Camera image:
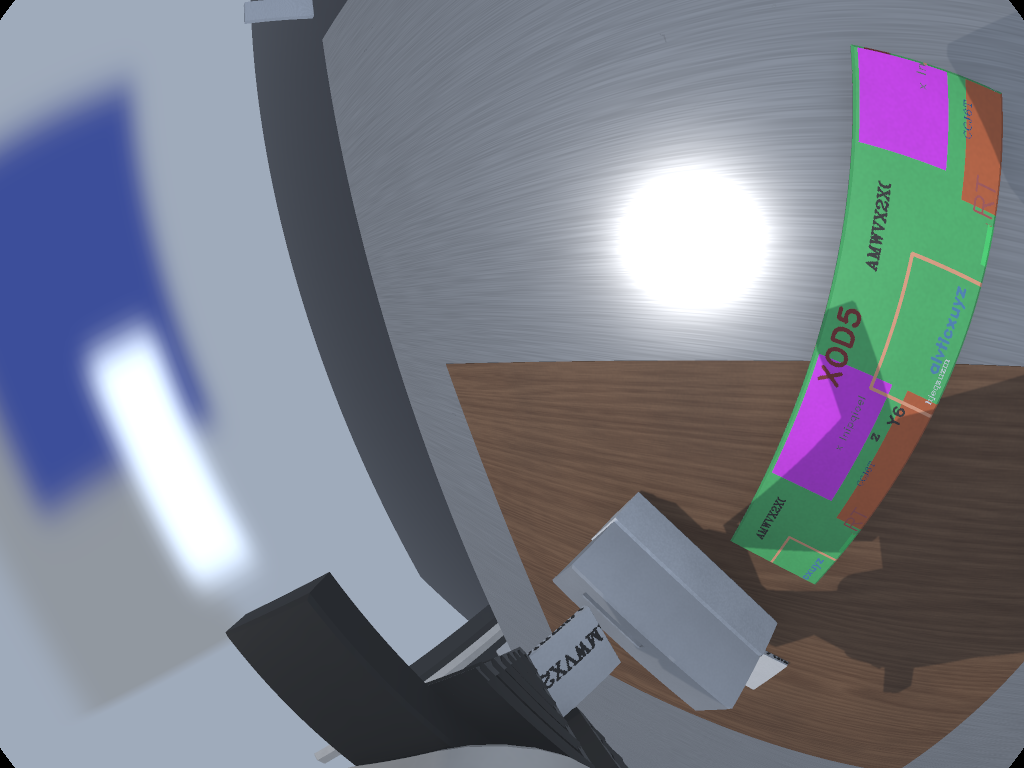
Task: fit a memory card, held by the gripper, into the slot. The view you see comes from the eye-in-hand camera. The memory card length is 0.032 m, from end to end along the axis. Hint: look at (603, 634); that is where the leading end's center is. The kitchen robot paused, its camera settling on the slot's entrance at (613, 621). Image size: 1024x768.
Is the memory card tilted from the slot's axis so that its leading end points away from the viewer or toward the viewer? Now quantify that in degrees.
Away, 1 deg
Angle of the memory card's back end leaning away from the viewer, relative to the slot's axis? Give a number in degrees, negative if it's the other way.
-1
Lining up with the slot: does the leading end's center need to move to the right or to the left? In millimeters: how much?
0 mm
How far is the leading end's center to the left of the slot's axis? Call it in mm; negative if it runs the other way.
0
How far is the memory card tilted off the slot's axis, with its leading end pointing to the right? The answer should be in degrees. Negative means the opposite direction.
4
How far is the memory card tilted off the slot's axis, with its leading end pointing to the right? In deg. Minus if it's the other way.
4
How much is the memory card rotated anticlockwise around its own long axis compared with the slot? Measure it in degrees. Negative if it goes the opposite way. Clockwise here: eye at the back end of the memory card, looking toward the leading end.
-26
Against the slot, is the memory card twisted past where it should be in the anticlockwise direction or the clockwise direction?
clockwise
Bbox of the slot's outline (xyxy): [582, 593, 643, 648]
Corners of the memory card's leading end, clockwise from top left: (584, 604), (589, 606), (621, 661), (616, 660)
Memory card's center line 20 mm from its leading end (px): (552, 681)
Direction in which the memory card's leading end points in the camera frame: [0.75, -0.36, 0.55]
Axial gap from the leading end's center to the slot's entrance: 6 mm
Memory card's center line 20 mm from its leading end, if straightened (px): (556, 685)
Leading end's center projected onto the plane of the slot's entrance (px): (615, 620)
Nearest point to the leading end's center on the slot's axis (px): (600, 635)
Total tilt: 4 deg
